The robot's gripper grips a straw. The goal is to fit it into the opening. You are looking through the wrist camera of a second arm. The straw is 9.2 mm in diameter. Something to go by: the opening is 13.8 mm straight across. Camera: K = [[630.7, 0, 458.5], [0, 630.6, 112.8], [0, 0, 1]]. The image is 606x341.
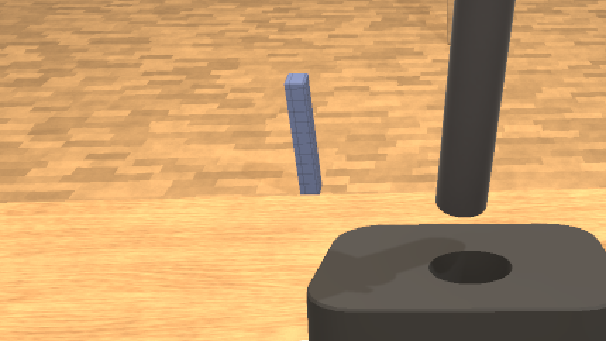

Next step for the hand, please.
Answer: Tilt the straw's rear end 6 deg to the left and 18 deg away from the viewer, pivoting on its tip. Move the straw 9.4 mm toward the viewer. Then push it straight in.

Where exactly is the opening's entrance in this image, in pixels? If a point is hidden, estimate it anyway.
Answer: x=470, y=266

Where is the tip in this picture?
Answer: x=461, y=202

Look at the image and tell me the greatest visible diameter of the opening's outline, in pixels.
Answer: 84 px

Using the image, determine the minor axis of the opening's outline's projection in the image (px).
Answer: 33 px

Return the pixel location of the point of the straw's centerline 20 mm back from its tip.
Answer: x=472, y=101

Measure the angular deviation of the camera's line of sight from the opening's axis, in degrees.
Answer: 67 deg

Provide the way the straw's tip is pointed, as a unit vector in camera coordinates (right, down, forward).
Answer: [-0.09, 0.88, 0.46]

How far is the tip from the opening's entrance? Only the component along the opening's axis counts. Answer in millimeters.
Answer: 8.1 mm

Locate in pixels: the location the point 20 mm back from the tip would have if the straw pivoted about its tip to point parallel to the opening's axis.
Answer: x=460, y=90

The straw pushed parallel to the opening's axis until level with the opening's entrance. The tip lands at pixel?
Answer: x=461, y=245
